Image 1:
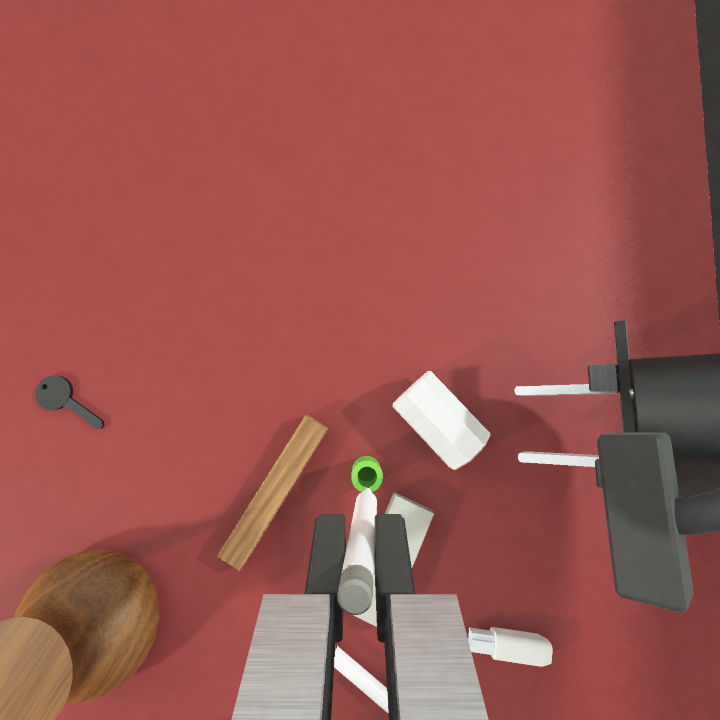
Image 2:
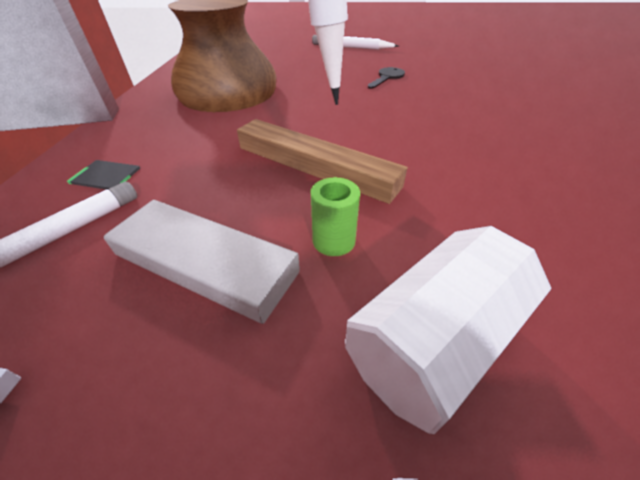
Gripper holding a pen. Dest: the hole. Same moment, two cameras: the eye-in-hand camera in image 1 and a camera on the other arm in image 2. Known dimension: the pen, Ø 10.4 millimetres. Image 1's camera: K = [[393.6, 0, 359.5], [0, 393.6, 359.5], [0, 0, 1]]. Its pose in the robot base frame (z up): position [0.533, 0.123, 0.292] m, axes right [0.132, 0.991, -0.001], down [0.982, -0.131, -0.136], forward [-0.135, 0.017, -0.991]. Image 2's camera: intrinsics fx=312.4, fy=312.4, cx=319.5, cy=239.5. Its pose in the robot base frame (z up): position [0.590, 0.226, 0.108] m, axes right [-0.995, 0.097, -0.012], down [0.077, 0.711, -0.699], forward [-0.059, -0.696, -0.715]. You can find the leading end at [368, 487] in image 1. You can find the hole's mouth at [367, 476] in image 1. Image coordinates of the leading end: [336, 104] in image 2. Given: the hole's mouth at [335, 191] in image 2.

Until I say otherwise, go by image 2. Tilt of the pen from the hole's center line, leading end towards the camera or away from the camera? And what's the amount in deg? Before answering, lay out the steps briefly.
Leading end at [336, 104]
20 mm back along its center line: [330, 34]
If it were straight, that would be at [338, 34]
The difference has a component of 1.0 px away from the camera
At about 0.89 px/mm, that's 1.0 / 0.89 = 1.1 mm
Its back end leans asin(1.1 / 20) = 3° that way, so its leading end points towards the camera
Answer: Towards, 3°

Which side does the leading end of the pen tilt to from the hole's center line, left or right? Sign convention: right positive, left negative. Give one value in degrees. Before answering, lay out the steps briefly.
Leading end at [336, 104]
20 mm back along its center line: [330, 34]
If it were straight, that would be at [338, 34]
The difference has a component of 8.3 px left
At about 3.46 px/mm, that's 8.3 / 3.46 = 2.4 mm
Its back end leans asin(2.4 / 20) = 7° that way, so its leading end points right
Answer: 7
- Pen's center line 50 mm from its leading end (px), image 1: [363, 523]
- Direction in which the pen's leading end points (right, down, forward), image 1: [0.06, 0.02, 1.00]
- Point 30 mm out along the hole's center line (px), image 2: [337, 121]
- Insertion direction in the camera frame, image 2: [0.01, 0.70, 0.72]
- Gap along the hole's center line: 35.7 mm
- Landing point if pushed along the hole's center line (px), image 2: [334, 191]
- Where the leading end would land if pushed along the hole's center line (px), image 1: [367, 477]
